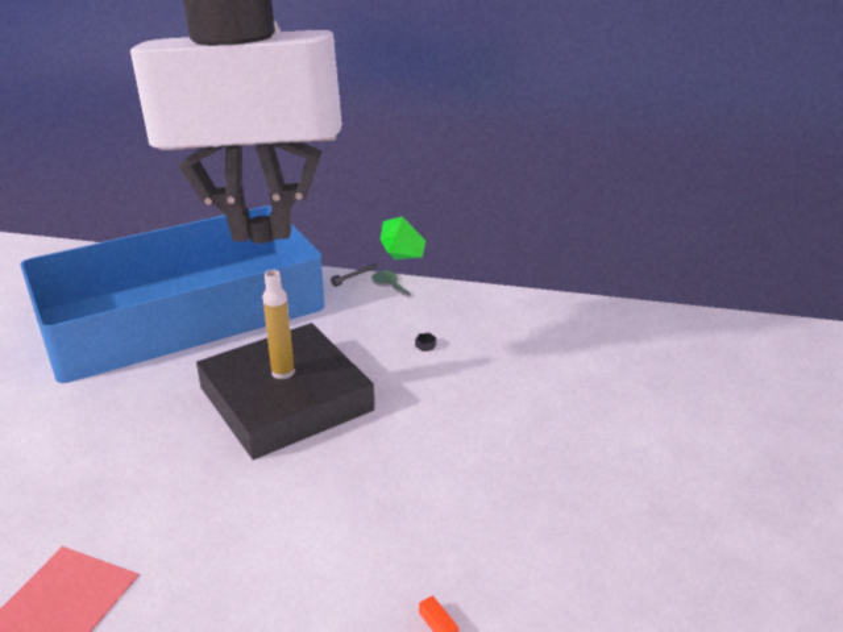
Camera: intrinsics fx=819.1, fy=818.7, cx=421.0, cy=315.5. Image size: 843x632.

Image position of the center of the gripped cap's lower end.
(263, 239)
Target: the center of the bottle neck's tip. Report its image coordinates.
(272, 273)
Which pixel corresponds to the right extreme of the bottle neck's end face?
(279, 272)
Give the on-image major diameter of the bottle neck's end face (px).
15 px
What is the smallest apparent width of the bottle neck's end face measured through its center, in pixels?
7 px
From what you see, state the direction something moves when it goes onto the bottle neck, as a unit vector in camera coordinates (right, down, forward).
[0.00, 0.84, 0.54]
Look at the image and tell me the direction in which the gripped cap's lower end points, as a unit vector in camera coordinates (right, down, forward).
[0.05, 0.89, 0.45]
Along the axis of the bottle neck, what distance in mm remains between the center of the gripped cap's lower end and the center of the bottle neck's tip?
26.9 mm
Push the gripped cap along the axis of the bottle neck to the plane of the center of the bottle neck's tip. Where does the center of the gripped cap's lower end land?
(267, 273)
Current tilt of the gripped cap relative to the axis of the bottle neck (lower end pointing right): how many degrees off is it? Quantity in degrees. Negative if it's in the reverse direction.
2
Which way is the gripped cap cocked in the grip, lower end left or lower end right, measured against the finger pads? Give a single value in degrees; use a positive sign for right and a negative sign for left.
0
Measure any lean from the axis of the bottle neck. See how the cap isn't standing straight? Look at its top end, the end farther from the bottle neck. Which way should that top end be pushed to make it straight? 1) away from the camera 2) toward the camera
2
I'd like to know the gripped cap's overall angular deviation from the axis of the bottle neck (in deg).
7°
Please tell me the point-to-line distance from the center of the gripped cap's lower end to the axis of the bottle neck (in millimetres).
3.8 mm
